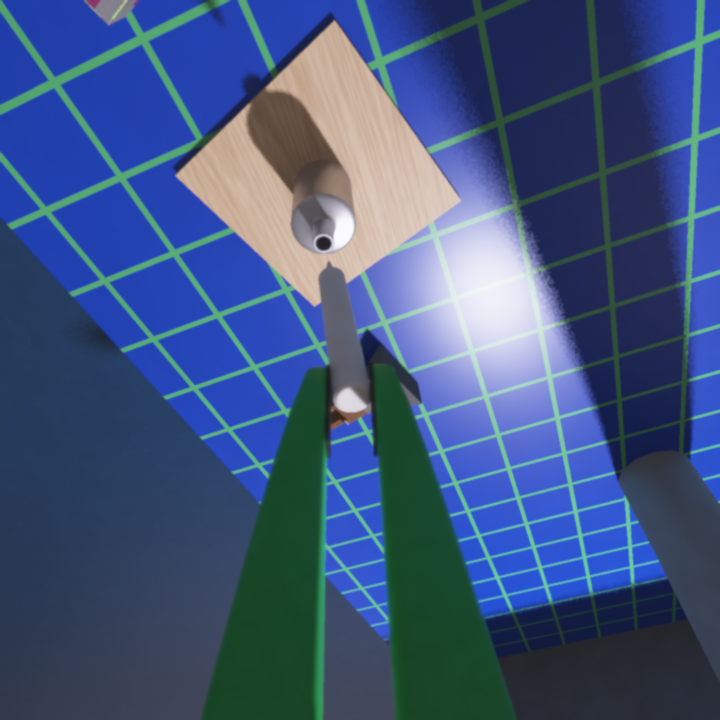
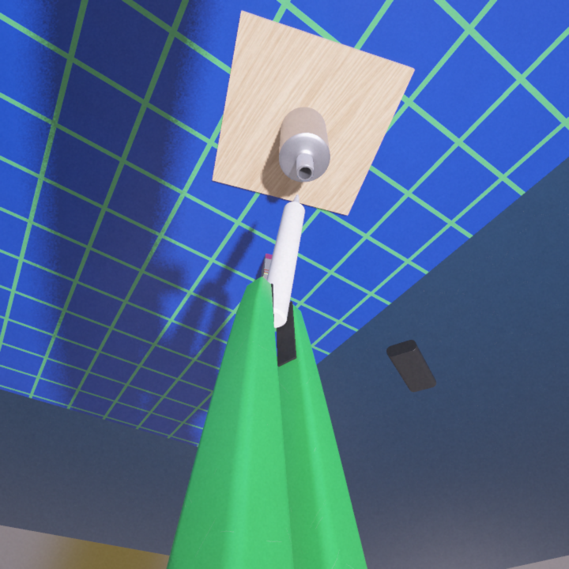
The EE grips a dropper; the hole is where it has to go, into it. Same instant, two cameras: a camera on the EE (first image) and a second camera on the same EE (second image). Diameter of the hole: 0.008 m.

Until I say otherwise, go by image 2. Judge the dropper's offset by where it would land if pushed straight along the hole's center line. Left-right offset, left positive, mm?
4.9 mm
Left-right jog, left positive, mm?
-4.9 mm
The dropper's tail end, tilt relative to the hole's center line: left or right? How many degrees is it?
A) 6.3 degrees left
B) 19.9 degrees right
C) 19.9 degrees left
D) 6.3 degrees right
A
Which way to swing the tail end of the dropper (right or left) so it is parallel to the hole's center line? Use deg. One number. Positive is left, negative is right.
-6.3
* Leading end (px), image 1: (328, 262)
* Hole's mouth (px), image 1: (323, 243)
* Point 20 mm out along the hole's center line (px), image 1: (323, 264)
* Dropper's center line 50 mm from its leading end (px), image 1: (339, 320)
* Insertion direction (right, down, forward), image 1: [-0.06, -0.65, 0.76]
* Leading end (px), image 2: (297, 195)
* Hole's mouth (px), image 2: (305, 173)
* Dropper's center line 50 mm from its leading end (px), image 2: (286, 249)
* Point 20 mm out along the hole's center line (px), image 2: (305, 189)
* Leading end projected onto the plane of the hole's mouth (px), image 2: (297, 174)
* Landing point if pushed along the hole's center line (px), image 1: (328, 235)
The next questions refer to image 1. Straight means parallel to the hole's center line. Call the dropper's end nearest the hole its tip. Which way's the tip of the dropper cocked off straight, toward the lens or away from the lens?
Away
